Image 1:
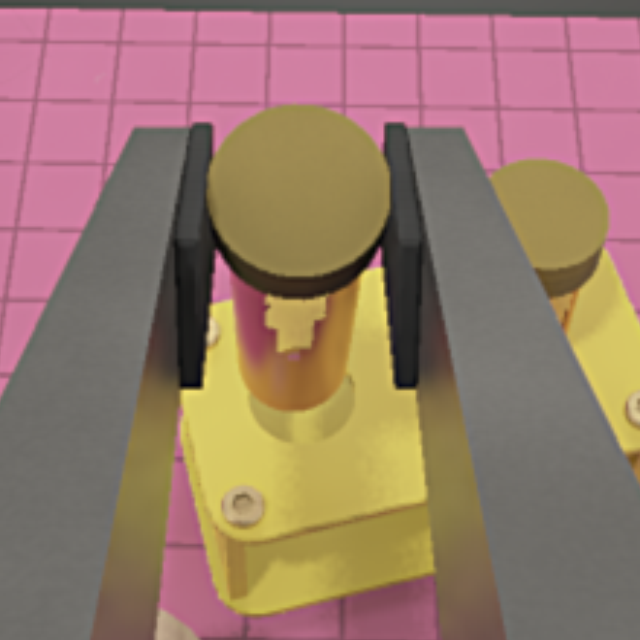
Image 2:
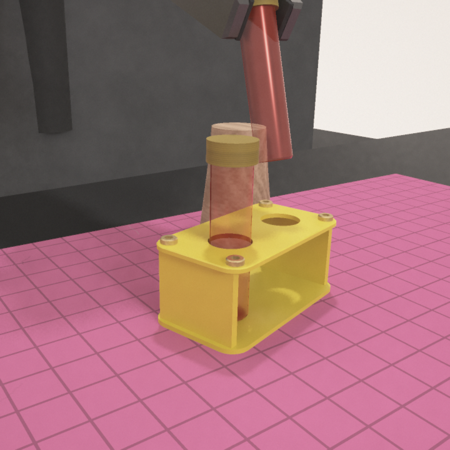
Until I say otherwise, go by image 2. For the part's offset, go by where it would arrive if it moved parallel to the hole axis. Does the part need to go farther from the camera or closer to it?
Closer to the camera, by 6.0 mm.

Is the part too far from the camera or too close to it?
Too far from the camera, by 6.0 mm.

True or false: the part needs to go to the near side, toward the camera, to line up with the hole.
True

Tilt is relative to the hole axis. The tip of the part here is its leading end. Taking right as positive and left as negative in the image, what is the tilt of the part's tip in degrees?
10°

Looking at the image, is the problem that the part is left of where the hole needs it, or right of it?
It's left of it.

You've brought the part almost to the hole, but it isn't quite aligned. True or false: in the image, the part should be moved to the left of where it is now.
False

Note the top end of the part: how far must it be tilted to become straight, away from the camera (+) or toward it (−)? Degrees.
-10°

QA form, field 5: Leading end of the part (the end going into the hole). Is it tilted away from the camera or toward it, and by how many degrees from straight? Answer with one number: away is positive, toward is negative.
-10°
